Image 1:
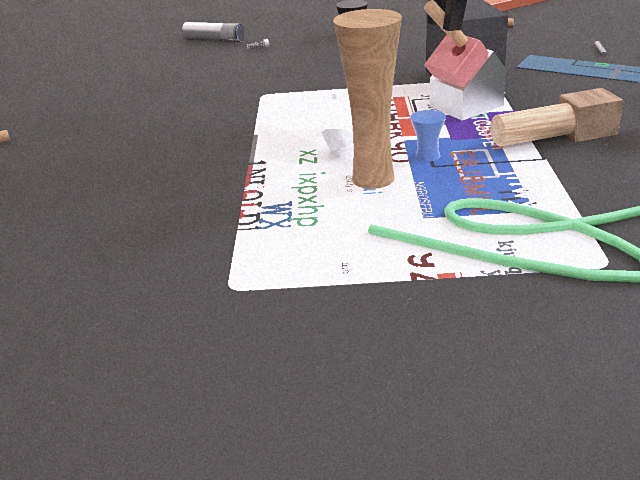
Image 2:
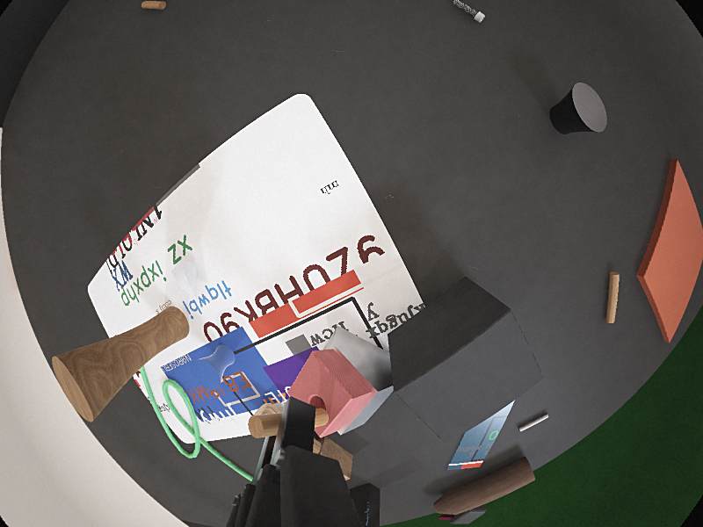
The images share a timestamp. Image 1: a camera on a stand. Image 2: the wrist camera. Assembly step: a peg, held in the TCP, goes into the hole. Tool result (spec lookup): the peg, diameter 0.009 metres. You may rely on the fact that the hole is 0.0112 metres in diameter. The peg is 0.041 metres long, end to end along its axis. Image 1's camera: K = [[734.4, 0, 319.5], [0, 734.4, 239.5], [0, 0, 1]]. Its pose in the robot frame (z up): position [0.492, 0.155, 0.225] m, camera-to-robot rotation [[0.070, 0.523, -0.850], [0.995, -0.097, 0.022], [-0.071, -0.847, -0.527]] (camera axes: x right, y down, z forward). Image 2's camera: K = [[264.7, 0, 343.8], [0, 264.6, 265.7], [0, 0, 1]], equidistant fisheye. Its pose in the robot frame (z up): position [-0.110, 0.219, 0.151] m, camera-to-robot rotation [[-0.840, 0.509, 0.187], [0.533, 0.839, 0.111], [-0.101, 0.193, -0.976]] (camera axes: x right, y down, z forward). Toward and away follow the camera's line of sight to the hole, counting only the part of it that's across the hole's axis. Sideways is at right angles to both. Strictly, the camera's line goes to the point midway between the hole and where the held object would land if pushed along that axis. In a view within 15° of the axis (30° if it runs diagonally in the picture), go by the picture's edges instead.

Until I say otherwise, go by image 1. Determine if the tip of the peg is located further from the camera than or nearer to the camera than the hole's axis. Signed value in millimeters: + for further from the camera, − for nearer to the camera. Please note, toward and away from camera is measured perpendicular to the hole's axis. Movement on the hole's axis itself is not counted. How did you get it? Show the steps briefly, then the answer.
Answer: Image 1: tip at (462, 42), hole at (457, 49)
Image 2: tip at (321, 416), hole at (316, 406)
Let g be the gap along the axis, d the offset away from image 1's camera, and s the offset to the right in image 1
s ≈ 5.7 mm
In image 1 it looks 1.9 mm out along the axis: 0.77 g + 0.64 d = 1.9
In image 2 it looks -0.6 mm out along the axis: 0.74 g - 0.67 d - 0.04 s = -0.6
Solving: g = 1.0 mm, d = 1.7 mm
So: 1.7
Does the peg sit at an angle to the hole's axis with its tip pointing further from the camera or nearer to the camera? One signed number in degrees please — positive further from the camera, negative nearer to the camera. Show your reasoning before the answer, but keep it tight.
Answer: If it were straight, the peg would be seen about 50° from end-on
It's seen about 61° from end-on
Its rear end leans 61 - 50 = 11° further from the camera, so its tip points nearer to the camera
So: -11
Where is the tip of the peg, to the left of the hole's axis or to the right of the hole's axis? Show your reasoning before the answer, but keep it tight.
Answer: Tip at (462, 42), hole at (457, 49)
Gap along the axis ≈ 1.0 mm
Pushed straight in, it lands at (463, 43)
Its miss has a component of 8.0 px to the right
Scale that way ≈ 1.41 px/mm
Offset = 8.0 / 1.41 = 5.7 mm
So: right
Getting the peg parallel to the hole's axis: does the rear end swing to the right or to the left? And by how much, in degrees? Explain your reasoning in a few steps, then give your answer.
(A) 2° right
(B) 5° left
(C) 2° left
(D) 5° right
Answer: Tip at (462, 42)
30 mm back along its center line: (438, 15)
If it were straight, that would be at (443, 16)
The difference has a component of 3.7 px to the left
At about 1.46 px/mm, that's 3.7 / 1.46 = 2.5 mm
Its rear end leans asin(2.5 / 30) = 5° that way, so its tip points to the right
So: D
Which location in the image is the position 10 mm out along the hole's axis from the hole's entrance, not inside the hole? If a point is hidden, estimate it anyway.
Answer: (451, 40)
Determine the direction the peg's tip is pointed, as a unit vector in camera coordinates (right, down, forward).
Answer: [0.69, 0.51, 0.52]
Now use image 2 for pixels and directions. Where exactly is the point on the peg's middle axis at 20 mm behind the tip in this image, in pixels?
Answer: (293, 421)
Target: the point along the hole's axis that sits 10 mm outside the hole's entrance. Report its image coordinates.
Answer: (301, 411)
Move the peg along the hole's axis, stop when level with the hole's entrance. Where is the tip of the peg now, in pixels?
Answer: (322, 416)
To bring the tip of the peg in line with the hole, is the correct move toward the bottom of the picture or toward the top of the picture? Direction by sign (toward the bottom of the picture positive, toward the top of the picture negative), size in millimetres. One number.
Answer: -5.6
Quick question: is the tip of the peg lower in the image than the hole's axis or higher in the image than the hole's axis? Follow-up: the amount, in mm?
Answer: 5.6 mm lower
